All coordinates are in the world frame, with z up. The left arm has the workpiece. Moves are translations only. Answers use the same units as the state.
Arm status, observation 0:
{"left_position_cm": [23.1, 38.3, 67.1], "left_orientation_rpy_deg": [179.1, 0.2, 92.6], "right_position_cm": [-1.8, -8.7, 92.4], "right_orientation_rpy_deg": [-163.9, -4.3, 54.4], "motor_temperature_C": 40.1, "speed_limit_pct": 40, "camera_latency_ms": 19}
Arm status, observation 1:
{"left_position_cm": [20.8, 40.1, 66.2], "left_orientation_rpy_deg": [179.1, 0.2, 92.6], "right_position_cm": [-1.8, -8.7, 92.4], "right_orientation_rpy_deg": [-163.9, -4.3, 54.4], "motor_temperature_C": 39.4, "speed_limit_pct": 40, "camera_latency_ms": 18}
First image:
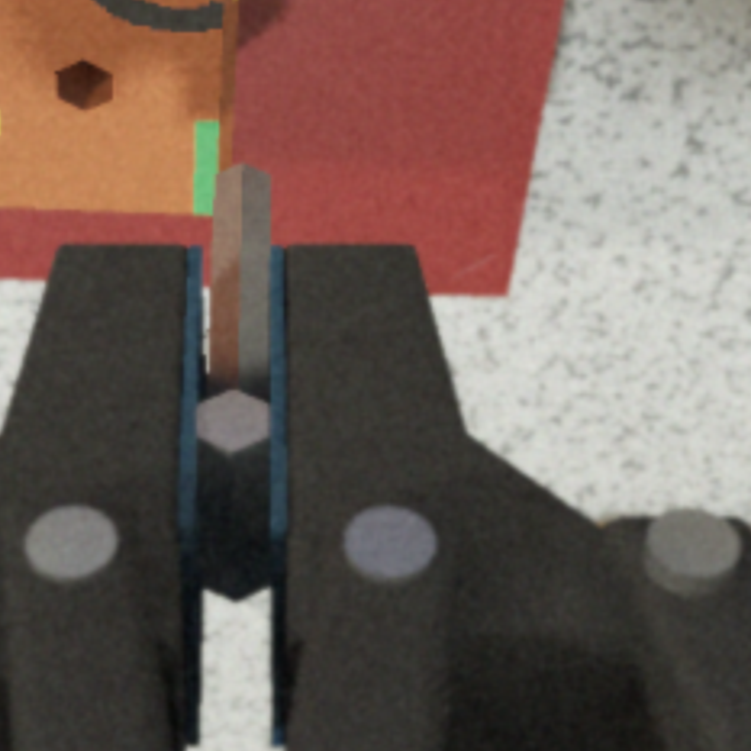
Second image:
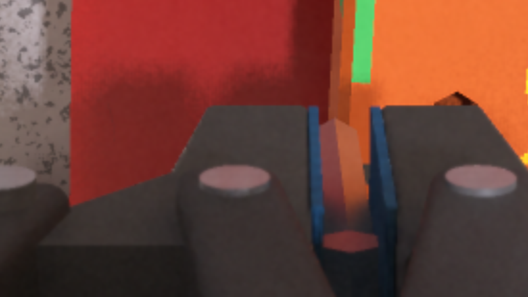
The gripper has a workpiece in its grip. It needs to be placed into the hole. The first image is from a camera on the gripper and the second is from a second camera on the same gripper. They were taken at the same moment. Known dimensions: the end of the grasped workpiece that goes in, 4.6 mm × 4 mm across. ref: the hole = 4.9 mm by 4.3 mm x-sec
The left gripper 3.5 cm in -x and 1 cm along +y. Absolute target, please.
[17.3, 41.1, 66.2]

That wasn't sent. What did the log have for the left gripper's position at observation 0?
[23.1, 38.3, 67.1]
